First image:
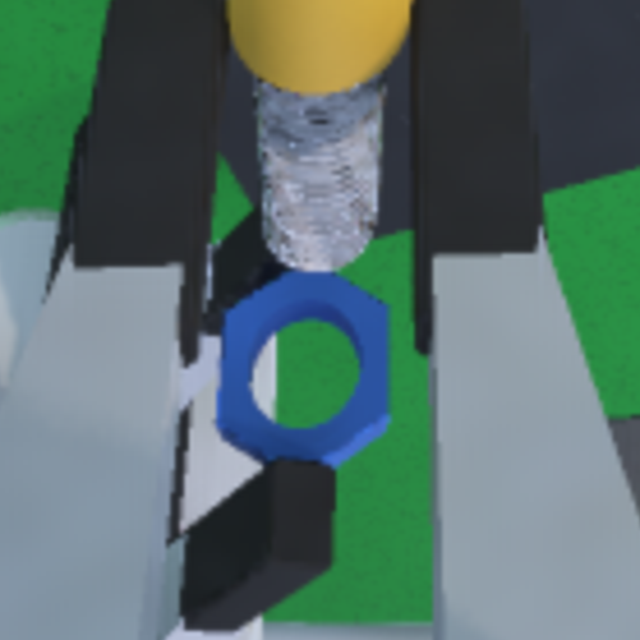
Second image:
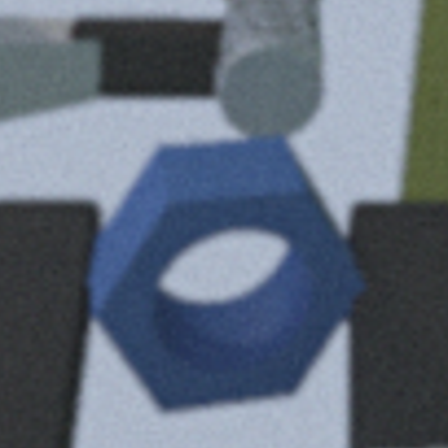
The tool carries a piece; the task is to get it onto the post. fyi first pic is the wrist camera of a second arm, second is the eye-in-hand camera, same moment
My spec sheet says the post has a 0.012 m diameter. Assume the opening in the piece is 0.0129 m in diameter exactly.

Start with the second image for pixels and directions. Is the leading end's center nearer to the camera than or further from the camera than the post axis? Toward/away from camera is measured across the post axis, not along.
further
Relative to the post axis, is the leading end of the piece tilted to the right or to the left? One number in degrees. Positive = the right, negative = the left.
-10
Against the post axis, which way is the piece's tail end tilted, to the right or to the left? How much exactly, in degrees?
10 deg right
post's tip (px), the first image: (320, 217)
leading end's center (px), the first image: (304, 362)
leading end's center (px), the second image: (218, 236)
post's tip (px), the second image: (270, 94)
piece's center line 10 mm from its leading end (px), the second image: (233, 301)
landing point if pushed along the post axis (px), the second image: (230, 106)
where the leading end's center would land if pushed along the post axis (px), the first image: (303, 259)
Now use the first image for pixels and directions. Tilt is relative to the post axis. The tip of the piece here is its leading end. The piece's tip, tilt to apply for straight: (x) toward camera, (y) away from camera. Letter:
y
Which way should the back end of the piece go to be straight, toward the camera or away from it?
Toward the camera, by 10°.
